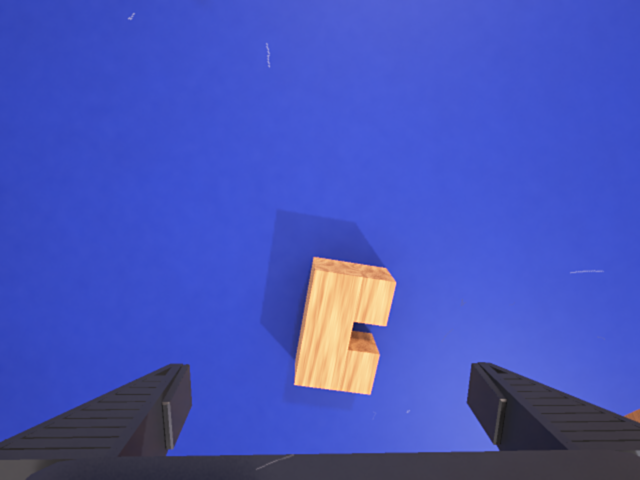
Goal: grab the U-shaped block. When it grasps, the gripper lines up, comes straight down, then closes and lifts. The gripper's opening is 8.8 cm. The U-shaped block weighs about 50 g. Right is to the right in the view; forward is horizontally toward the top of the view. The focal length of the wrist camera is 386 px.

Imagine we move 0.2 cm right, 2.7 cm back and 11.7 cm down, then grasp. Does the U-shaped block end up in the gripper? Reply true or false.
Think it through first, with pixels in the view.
Open fingertips: (250, 311) and (391, 311)
Their height above the table: 0.9 cm
Way in: clear.
The fingers overlap it by 1.8 cm from their tips.
Width at the pads: 4.6 cm
Once gripped, the pads press on it head-on.
Weight: about 50 g
Center of mass: (339, 324), 0.9 cm horizontally from the middle of where it's gripped
The pads can hold that.
Answer: true

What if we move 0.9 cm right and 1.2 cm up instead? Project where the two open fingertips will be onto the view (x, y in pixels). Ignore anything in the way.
(210, 409) and (514, 406)

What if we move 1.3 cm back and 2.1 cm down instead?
(210, 381) and (442, 380)
